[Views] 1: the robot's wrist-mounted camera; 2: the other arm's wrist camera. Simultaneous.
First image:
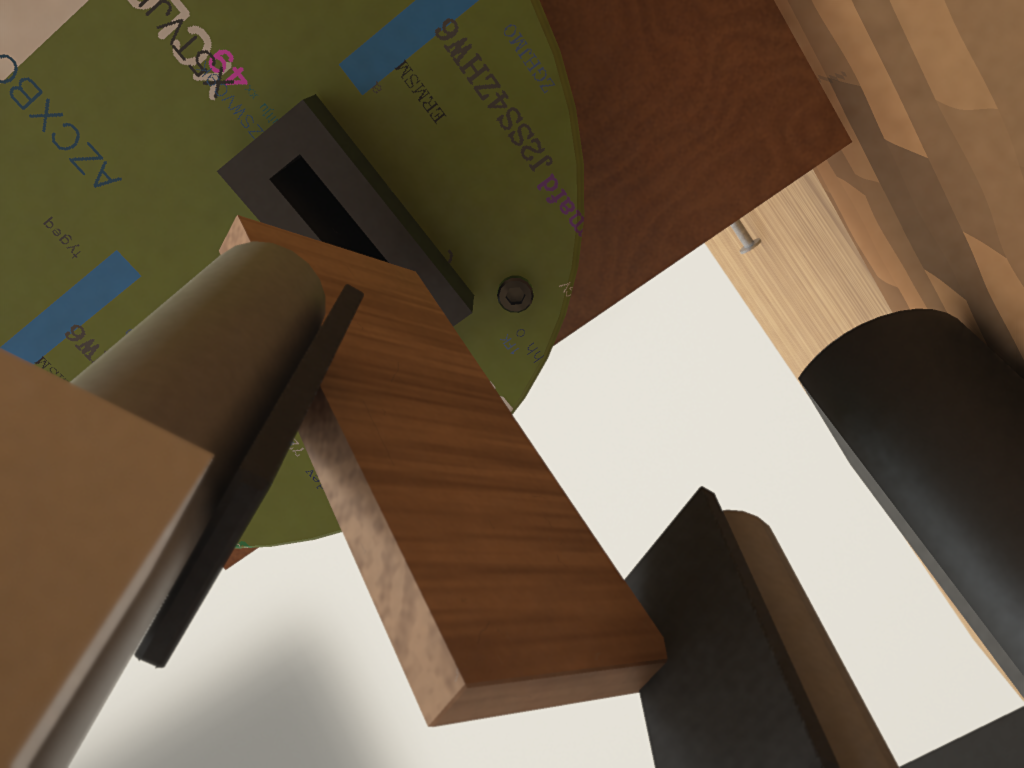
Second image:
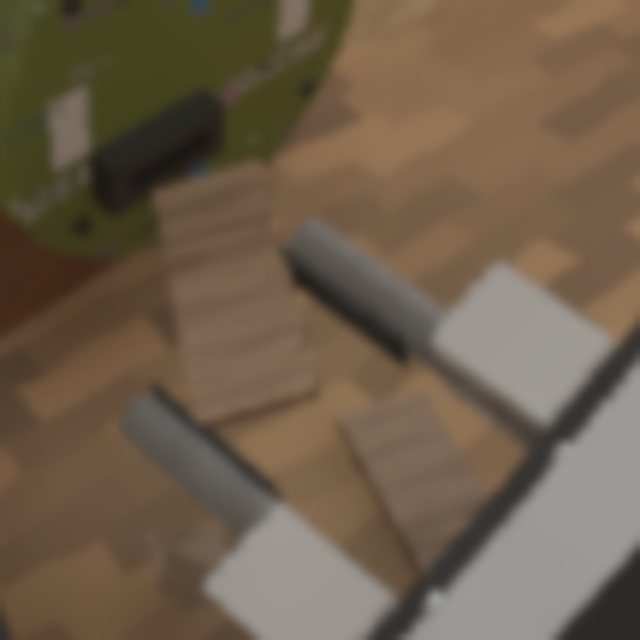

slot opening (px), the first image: (349, 244)
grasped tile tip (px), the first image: (324, 260)
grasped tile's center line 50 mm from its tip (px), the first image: (535, 632)
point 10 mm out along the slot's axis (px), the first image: (334, 266)
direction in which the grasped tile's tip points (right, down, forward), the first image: [-0.46, -0.65, 0.61]
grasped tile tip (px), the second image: (209, 181)
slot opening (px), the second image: (170, 160)
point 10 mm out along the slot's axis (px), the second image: (203, 184)
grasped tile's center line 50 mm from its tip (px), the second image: (254, 388)
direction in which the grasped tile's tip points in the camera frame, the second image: [-0.17, -0.79, 0.58]
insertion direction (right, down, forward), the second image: [-0.70, -0.52, 0.49]
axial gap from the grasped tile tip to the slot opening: 10.4 mm
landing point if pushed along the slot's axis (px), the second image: (174, 156)
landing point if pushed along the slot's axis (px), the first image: (340, 238)
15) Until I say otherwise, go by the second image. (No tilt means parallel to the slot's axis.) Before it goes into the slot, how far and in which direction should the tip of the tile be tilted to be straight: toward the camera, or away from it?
15° toward the camera
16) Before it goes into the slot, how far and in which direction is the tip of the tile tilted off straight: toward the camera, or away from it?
15° away from the camera
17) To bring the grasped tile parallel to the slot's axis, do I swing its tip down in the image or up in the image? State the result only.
down
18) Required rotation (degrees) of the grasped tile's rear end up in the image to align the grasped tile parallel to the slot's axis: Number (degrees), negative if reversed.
+32
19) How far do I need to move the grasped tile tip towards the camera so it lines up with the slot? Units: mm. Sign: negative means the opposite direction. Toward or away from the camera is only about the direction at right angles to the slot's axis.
+0.4
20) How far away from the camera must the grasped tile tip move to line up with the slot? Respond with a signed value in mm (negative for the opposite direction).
-0.4
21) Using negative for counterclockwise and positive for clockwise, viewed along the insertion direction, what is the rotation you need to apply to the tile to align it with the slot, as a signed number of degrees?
+22°
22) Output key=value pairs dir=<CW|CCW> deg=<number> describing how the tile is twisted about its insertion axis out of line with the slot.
dir=CCW deg=22
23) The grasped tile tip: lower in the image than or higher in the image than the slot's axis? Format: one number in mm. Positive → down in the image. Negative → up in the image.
-1.2
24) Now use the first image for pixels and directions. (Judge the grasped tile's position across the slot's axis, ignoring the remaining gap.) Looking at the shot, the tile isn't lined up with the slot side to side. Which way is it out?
Left
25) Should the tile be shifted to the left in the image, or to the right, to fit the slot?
It should be shifted to the right.
